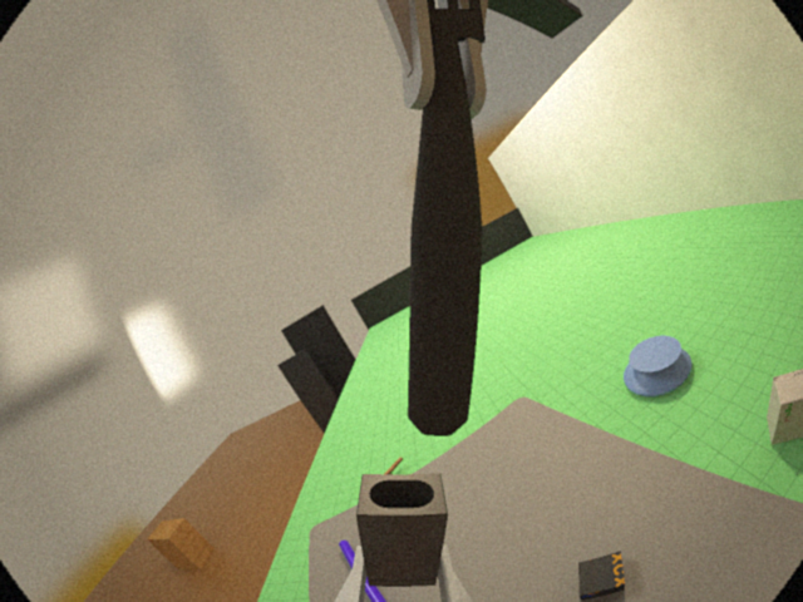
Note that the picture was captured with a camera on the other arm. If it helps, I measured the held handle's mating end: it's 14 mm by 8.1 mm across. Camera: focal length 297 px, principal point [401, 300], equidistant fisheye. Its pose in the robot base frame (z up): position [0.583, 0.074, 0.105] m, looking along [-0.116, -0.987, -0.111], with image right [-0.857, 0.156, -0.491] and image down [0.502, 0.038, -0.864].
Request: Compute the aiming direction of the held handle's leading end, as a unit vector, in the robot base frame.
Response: [0.48, -0.16, -0.86]

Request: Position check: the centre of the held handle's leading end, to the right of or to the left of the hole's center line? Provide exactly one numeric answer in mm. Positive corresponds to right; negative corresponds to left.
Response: 7.8

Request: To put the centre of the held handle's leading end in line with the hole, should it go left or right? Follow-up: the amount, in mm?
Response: Left, 7.8 mm

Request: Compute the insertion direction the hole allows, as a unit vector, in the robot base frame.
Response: [0.47, -0.14, -0.87]

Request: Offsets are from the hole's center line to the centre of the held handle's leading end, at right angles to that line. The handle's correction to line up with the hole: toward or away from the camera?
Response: Toward

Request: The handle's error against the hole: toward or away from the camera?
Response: Away

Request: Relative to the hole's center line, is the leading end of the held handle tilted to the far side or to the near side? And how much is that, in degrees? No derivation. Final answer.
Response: Far side, 0.8°

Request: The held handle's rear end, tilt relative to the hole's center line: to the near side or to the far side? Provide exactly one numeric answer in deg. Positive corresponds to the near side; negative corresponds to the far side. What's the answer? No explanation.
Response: 0.8

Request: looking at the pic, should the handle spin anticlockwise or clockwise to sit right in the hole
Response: anticlockwise

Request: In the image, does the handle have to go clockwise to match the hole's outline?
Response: No.

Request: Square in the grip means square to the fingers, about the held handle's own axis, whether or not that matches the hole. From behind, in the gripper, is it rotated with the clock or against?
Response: with

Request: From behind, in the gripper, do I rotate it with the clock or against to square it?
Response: against

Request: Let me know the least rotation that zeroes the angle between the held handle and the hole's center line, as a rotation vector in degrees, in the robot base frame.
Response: [1, 1, 0]

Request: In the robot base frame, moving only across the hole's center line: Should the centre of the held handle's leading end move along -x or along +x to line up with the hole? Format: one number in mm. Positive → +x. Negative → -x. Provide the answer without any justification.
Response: 8.0

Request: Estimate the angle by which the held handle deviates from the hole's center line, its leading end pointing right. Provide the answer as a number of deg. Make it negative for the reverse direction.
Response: -0.8

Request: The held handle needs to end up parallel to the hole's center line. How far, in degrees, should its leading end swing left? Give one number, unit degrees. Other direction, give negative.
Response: -0.8

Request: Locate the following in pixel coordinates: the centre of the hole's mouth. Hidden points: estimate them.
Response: [401, 493]

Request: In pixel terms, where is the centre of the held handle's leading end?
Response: [436, 430]

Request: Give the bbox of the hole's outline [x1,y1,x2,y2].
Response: [369, 479, 434, 508]

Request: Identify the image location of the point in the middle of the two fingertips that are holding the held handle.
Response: [445, 109]

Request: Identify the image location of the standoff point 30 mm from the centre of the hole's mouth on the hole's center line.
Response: [401, 390]

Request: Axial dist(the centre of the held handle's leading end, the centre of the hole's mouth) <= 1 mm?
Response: No

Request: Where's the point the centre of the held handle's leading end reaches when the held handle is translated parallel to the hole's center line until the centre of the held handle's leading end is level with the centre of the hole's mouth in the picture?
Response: [433, 479]

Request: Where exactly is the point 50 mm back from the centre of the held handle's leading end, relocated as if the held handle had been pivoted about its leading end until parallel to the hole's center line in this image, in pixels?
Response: [443, 202]
